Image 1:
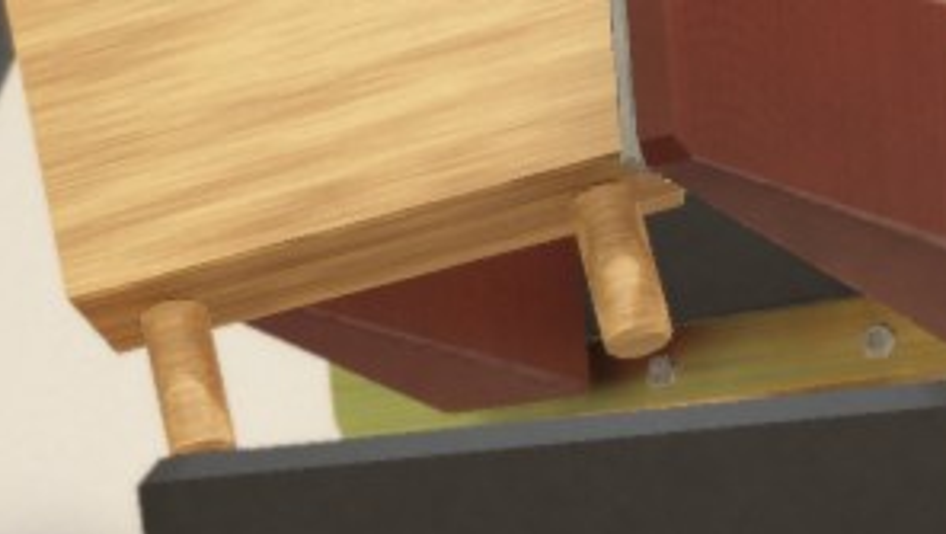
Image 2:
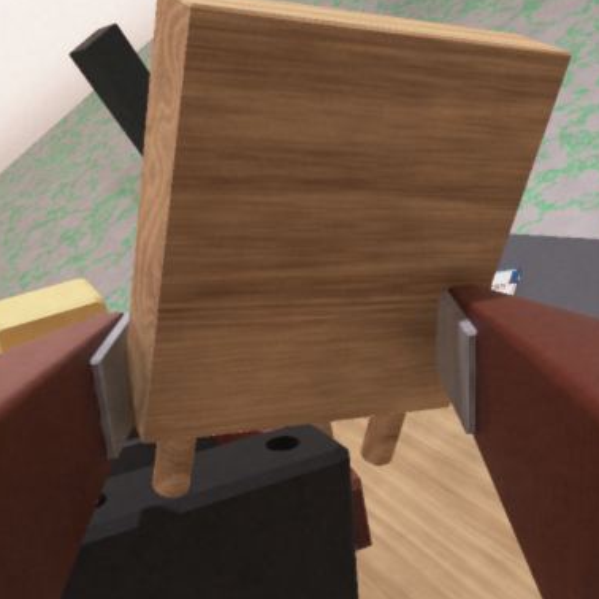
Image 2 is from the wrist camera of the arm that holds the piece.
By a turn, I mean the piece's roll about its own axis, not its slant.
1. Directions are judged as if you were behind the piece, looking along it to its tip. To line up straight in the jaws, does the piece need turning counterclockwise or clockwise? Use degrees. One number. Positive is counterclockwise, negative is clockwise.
-24
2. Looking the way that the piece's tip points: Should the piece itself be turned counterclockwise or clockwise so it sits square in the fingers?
clockwise
